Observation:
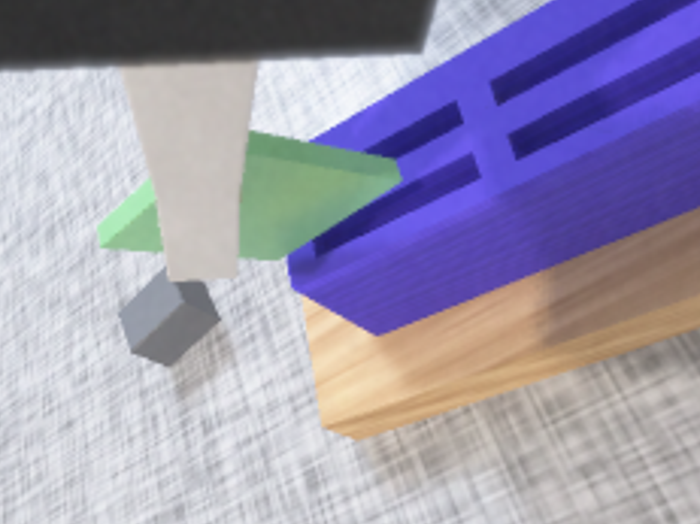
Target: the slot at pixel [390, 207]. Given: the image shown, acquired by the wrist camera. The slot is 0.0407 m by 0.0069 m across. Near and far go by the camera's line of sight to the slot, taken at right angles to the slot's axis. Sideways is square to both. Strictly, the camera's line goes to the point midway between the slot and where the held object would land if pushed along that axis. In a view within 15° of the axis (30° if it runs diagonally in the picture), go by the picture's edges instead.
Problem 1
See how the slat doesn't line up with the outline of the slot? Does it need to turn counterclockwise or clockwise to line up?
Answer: counterclockwise
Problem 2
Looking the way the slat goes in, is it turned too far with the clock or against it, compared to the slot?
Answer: With it
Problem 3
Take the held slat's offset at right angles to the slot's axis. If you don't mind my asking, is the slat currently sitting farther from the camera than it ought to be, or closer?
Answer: farther
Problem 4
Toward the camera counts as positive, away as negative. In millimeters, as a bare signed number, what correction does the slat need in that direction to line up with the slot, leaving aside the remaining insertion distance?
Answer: 5
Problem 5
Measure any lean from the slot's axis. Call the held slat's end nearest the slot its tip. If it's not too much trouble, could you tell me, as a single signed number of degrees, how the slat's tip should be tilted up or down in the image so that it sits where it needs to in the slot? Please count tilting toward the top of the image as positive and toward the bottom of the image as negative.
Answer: -19°
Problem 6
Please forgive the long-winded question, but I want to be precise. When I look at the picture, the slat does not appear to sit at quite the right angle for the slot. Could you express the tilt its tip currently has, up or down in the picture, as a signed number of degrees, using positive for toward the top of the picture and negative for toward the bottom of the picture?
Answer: +19°
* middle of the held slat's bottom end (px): (333,214)
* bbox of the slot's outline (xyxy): [311, 151, 481, 258]
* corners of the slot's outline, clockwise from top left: (311,233), (472,151), (481,178), (315,258)
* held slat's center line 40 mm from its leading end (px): (182,194)
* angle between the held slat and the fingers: 55 degrees
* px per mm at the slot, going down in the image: 4.7
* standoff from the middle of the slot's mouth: 8 mm
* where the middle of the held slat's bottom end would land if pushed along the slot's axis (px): (352,228)
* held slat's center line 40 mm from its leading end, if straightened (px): (211,127)
